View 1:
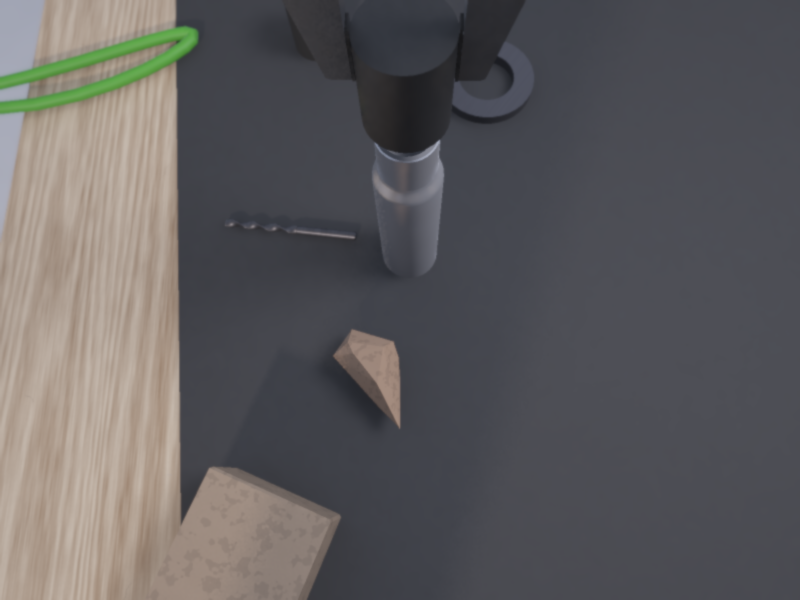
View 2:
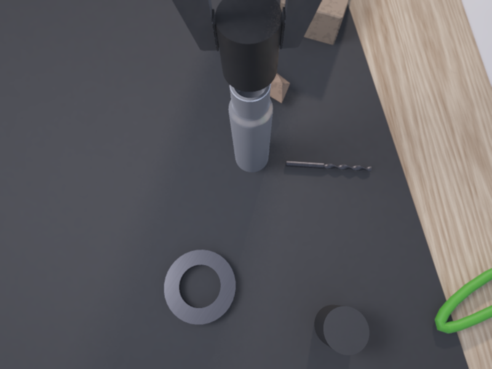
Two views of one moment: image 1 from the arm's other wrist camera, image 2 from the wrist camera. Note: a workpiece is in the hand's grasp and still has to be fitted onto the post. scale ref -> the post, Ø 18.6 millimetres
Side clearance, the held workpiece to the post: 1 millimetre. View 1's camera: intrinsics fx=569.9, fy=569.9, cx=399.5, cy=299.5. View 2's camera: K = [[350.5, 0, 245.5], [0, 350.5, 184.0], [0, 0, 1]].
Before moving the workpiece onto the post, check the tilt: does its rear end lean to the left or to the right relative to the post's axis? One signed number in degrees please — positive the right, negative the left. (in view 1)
0

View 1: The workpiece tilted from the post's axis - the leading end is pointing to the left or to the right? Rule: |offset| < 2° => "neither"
neither

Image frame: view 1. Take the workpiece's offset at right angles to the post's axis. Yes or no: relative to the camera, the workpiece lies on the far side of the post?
No

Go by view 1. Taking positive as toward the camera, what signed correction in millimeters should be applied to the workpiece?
-0.9 mm
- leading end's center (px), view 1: [406, 114]
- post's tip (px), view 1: [406, 132]
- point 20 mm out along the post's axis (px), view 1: [405, 84]
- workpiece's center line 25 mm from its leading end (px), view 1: [404, 45]
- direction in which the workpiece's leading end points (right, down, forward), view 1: [0.02, 0.30, 0.95]
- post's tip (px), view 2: [250, 83]
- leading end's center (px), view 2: [249, 68]
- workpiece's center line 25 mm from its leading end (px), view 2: [248, 25]
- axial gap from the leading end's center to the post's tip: 9.4 mm
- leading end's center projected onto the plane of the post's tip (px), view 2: [250, 81]
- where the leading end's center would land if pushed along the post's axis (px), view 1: [406, 135]
